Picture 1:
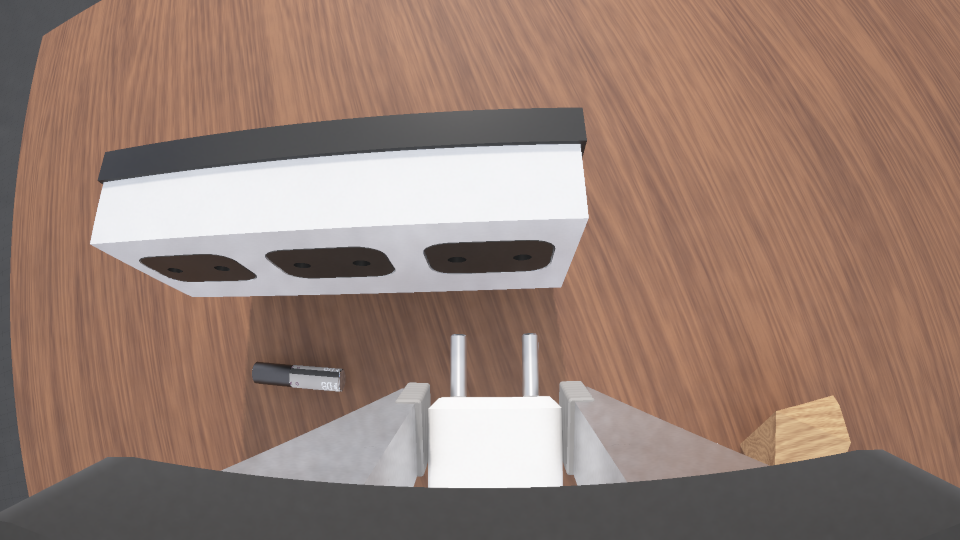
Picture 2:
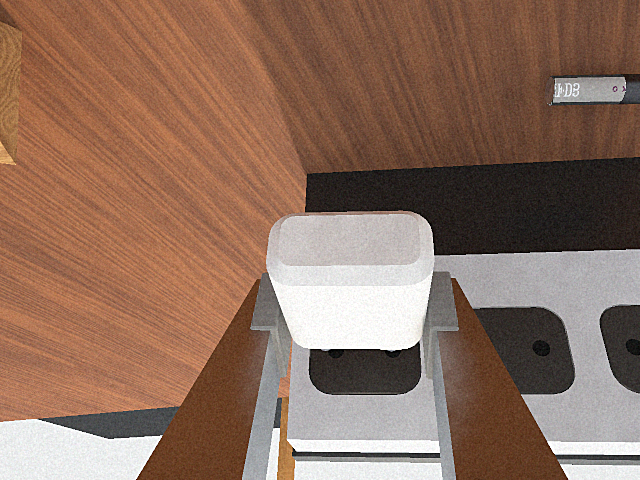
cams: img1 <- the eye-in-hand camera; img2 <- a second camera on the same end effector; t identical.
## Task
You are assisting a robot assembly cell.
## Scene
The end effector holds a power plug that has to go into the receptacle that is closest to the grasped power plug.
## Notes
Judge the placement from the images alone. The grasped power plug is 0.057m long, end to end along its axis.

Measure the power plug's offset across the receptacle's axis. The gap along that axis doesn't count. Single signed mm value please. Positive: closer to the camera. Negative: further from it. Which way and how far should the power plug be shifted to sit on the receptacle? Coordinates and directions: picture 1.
-6.6
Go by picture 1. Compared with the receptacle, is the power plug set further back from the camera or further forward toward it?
Further forward
